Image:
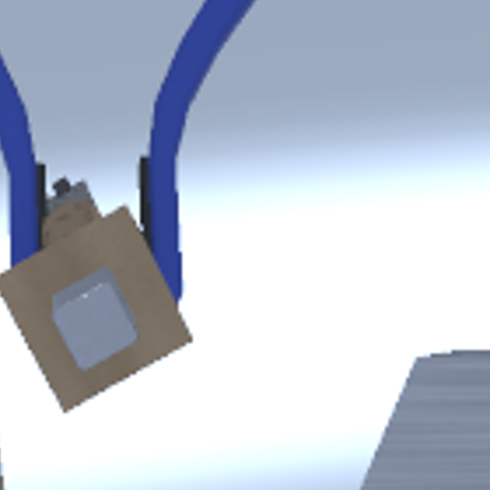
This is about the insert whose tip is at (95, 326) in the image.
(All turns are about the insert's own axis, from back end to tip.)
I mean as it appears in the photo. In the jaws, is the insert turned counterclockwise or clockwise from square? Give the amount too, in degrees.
counterclockwise, 24 degrees
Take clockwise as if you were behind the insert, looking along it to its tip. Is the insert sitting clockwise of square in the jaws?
yes
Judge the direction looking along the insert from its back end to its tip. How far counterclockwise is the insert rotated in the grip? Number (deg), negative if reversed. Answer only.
-24
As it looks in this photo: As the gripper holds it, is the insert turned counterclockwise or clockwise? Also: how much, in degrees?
counterclockwise, 24 degrees
